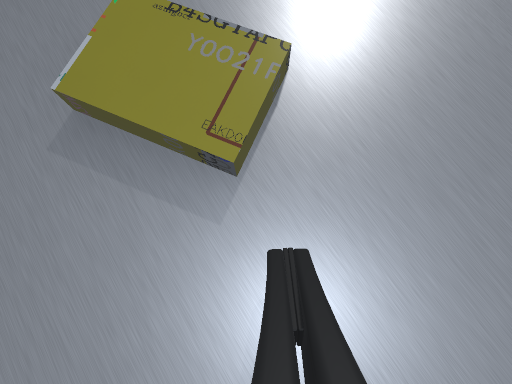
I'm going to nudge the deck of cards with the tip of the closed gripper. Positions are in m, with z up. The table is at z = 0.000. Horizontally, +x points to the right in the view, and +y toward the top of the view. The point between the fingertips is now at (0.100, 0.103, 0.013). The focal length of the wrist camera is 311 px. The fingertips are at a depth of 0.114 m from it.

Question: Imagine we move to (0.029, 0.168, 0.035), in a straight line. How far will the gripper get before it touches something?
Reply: All the way

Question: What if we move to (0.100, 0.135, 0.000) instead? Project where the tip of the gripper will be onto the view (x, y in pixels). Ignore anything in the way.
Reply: (283, 182)

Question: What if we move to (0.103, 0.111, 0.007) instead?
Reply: (292, 234)

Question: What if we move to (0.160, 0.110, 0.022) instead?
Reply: (464, 230)
